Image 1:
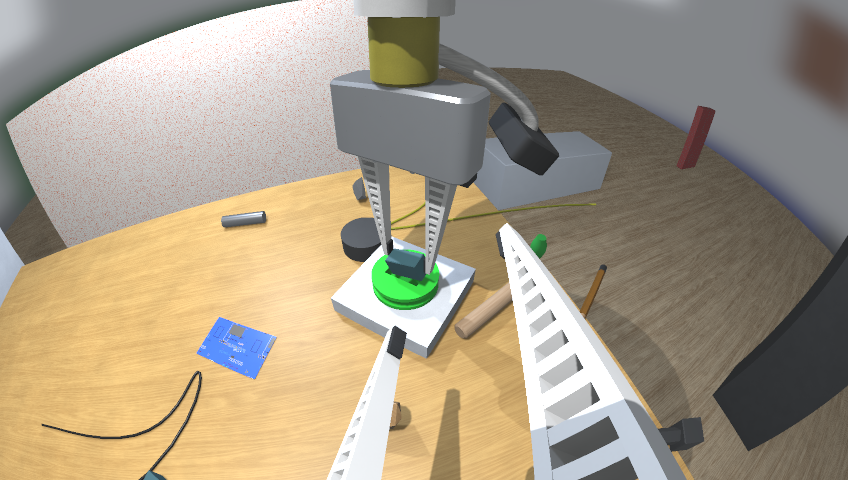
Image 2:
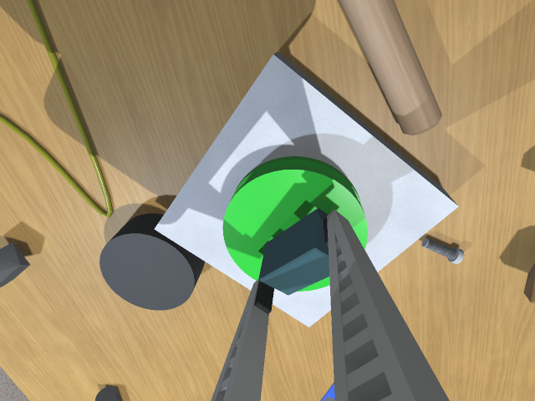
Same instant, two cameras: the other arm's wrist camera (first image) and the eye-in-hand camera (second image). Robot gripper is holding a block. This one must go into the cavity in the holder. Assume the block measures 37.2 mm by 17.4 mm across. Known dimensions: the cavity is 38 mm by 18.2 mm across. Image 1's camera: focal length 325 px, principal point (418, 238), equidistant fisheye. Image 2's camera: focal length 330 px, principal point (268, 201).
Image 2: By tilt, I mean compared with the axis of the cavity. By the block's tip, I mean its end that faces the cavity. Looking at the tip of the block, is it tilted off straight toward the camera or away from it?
Toward
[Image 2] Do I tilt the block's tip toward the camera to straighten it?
No.
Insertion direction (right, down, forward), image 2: [0.11, -0.46, 0.88]
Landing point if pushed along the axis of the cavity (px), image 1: (411, 276)
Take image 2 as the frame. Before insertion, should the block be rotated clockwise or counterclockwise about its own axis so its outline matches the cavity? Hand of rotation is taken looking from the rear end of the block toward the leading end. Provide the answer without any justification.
Counterclockwise
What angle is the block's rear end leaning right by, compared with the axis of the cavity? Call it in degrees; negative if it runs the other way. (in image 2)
-3
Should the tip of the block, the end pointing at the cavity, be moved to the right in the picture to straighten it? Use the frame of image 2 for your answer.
No
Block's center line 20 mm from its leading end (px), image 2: (300, 272)
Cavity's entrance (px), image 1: (405, 273)
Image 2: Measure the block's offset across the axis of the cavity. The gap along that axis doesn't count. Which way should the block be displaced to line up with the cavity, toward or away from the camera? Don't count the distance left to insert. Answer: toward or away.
away
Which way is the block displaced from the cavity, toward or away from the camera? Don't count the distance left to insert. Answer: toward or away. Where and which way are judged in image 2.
toward
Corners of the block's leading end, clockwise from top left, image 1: (401, 262), (429, 268), (421, 280), (393, 273)
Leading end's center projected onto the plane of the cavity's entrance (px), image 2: (304, 226)
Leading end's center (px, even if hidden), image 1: (411, 271)
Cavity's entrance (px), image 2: (295, 237)
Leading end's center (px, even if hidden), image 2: (304, 234)
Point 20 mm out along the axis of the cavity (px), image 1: (404, 259)
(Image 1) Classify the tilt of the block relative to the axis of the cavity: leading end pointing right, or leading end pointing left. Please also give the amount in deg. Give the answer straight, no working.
Right, 20°
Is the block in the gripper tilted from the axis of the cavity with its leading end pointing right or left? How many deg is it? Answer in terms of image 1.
Right, 20°
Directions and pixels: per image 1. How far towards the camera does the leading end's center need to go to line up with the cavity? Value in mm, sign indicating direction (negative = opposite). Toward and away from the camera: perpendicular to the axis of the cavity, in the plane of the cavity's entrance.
-3.7
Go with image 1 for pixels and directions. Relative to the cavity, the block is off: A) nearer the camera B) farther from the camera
A
